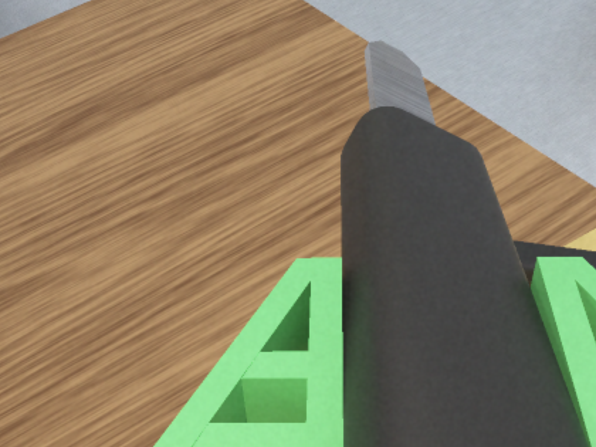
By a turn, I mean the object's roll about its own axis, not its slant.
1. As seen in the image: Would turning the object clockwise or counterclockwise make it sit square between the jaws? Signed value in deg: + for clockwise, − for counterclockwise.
-27
